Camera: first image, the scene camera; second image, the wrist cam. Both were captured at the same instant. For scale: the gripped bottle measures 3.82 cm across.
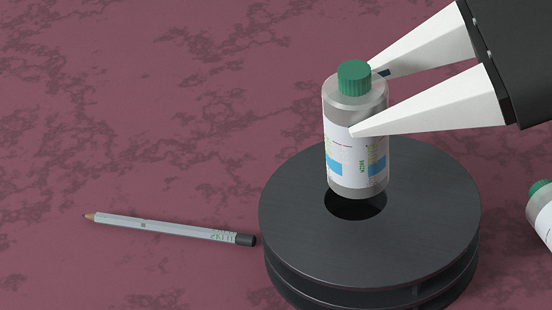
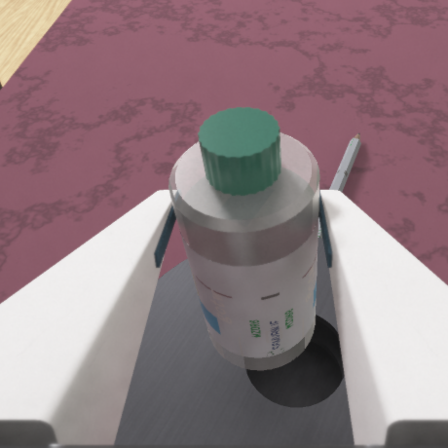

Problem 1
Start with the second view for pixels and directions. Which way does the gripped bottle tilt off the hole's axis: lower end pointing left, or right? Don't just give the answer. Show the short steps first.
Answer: Lower end at (261,321)
50 mm back along its center line: (250,230)
If it were straight, that would be at (256,229)
The difference has a component of 5.9 px left
At about 3.49 px/mm, that's 5.9 / 3.49 = 1.7 mm
Its top leans asin(1.7 / 50) = 2° that way, so its lower end points right
So: right
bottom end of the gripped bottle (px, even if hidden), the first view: (358,179)
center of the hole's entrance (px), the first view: (355,198)
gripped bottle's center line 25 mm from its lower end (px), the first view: (357,149)
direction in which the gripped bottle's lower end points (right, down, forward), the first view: [0.08, 0.74, 0.67]
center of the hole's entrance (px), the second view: (295,354)
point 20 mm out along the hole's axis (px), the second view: (296,329)
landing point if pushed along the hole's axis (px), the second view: (263,357)
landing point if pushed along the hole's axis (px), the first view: (360,211)
